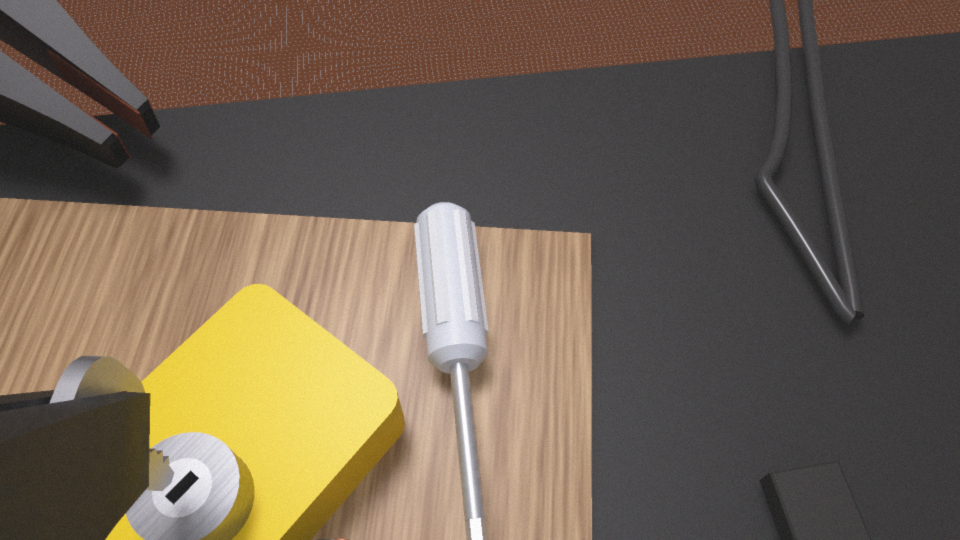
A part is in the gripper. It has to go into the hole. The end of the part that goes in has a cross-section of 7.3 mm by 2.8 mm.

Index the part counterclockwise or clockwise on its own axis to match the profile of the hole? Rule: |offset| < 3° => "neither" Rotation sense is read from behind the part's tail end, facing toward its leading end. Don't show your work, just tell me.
clockwise
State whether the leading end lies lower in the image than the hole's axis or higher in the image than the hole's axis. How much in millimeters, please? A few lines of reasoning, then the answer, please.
Leading end at [166, 477], hole at [182, 487]
Gap along the axis ≈ 10.3 mm
Pushed straight in, it lands at [183, 488]
Its miss has a component of 1.5 px down in the image
Scale that way ≈ 4.57 px/mm
Offset = 1.5 / 4.57 = 0.3 mm
So: 0.3 mm lower
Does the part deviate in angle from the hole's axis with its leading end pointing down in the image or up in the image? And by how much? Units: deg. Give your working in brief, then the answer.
Leading end at [166, 477]
10 mm back along its center line: [146, 464]
If it were straight, that would be at [148, 464]
The difference has a component of 0.6 px up in the image
At about 5.06 px/mm, that's 0.6 / 5.06 = 0.1 mm
Its tail end leans asin(0.1 / 10) = 1° that way, so its leading end points down in the image
So: 1° down
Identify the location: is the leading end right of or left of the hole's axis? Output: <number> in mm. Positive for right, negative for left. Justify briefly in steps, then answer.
Leading end at [166, 477], hole at [182, 487]
Gap along the axis ≈ 10.3 mm
Pushed straight in, it lands at [183, 488]
Its miss has a component of 2.0 px right
Scale that way ≈ 4.41 px/mm
Offset = 2.0 / 4.41 = 0.5 mm
So: 0.5
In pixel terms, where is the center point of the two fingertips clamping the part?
[113, 435]
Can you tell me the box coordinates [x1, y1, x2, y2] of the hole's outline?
[164, 470, 199, 505]
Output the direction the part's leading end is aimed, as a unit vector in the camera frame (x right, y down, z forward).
[0.04, 0.51, 0.86]
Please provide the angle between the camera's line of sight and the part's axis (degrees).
29
